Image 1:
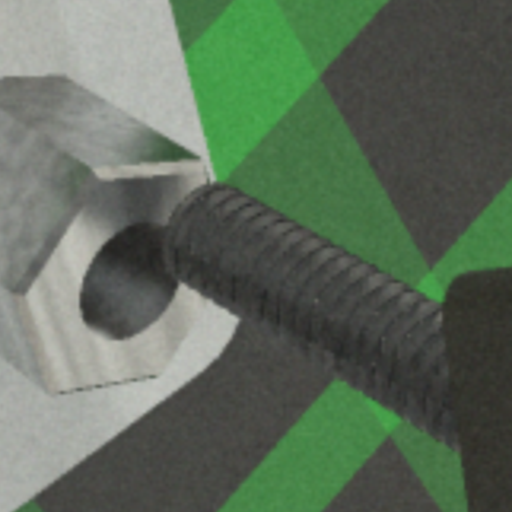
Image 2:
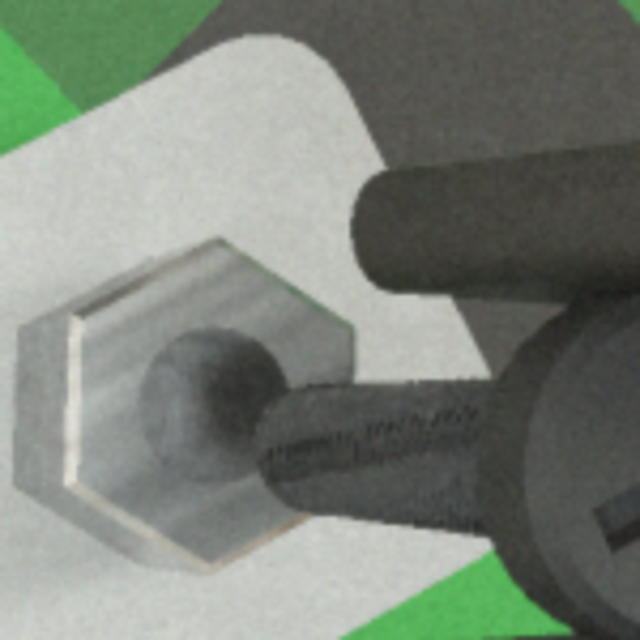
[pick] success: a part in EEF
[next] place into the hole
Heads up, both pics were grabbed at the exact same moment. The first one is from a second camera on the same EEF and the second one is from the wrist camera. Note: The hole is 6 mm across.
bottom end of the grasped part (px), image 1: (201, 230)
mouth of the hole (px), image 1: (132, 281)
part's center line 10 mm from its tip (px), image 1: (355, 322)
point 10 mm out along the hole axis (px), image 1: (274, 378)
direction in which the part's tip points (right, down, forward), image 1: [-0.67, -0.46, 0.58]
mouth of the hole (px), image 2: (215, 405)
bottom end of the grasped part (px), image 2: (315, 448)
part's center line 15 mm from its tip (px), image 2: (459, 456)
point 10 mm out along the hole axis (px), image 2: (289, 398)
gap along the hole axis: 2 mm
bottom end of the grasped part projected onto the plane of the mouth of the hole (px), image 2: (298, 449)
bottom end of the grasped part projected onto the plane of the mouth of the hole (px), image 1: (171, 211)

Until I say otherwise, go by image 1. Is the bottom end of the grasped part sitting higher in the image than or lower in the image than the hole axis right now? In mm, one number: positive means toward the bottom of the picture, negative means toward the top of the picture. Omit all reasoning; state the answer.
-4

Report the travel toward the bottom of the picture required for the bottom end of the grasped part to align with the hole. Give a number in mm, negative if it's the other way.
+4

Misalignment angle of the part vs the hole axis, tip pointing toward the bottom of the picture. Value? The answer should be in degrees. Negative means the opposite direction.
+1
